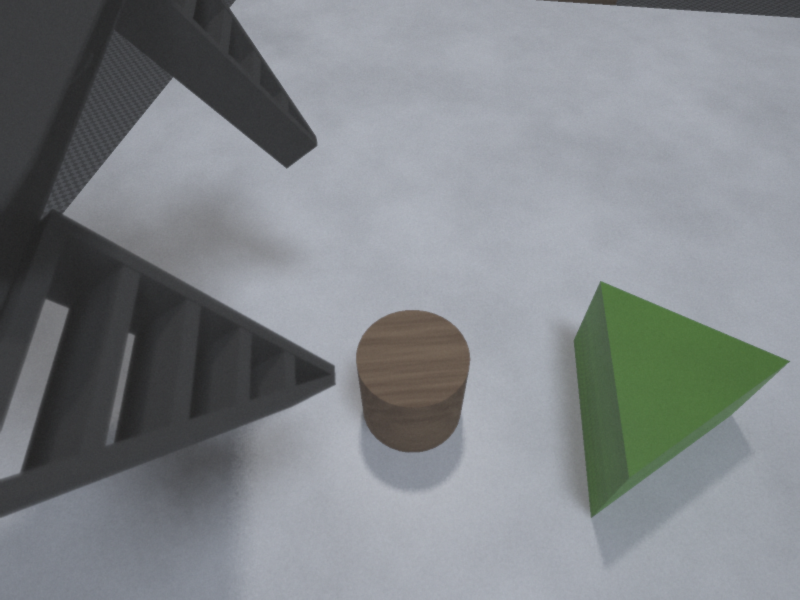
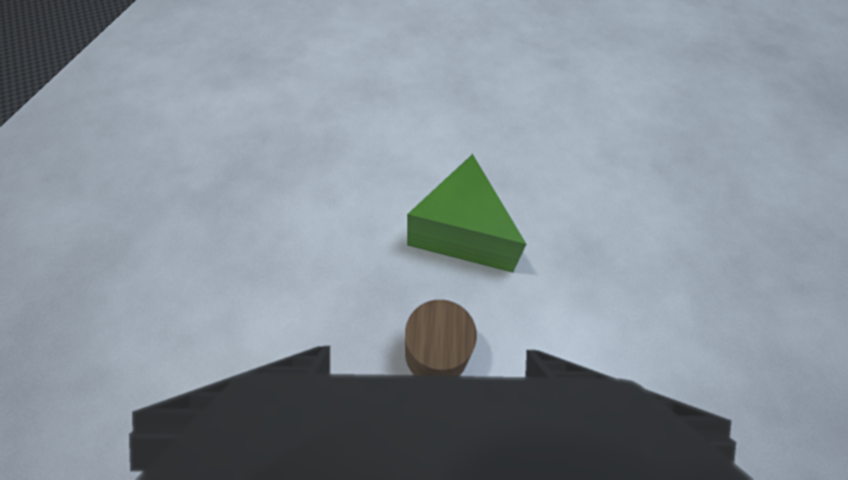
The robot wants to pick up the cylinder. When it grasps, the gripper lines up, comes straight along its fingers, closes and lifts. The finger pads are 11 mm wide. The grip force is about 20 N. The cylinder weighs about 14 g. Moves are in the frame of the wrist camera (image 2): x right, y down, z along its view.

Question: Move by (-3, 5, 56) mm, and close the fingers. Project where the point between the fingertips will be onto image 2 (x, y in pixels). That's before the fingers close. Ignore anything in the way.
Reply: (420, 341)

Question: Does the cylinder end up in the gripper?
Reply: Yes
